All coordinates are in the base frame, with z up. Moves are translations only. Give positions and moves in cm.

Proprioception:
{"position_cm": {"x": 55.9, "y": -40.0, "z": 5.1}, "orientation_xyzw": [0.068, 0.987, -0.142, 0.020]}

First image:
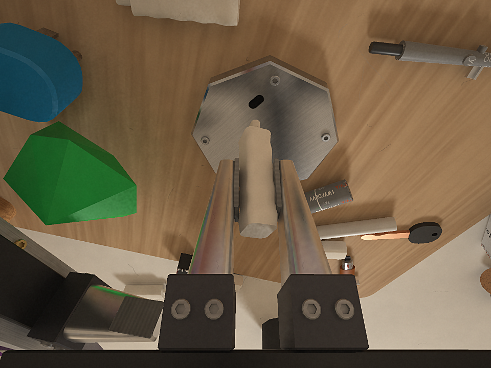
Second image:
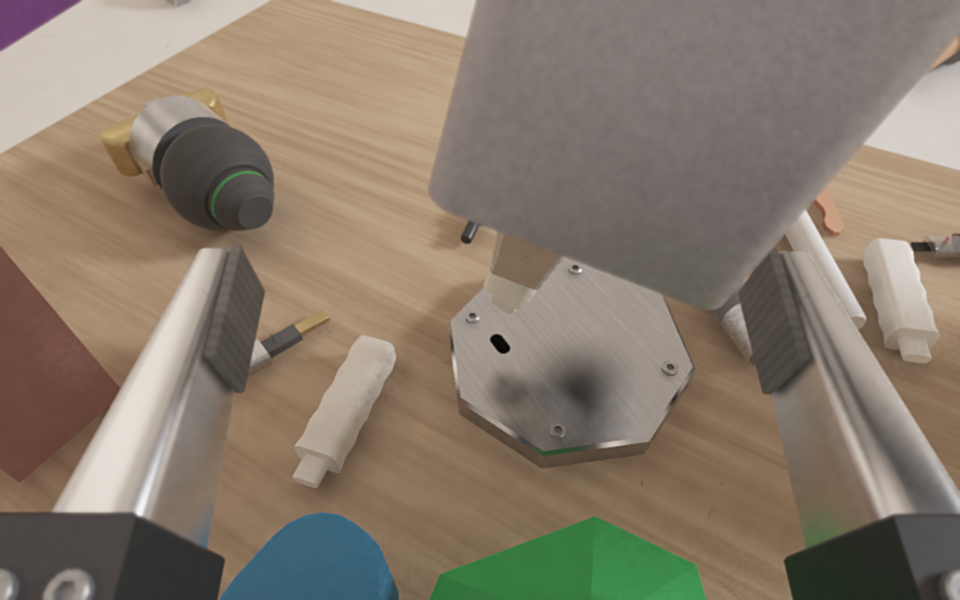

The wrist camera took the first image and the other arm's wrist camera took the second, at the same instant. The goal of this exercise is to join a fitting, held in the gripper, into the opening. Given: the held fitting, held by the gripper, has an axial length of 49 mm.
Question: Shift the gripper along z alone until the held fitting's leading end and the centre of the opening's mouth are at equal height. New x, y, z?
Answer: {"x": 55.9, "y": -40.0, "z": 3.1}

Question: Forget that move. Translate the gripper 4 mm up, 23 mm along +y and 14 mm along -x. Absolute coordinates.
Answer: {"x": 54.5, "y": -37.7, "z": 5.5}
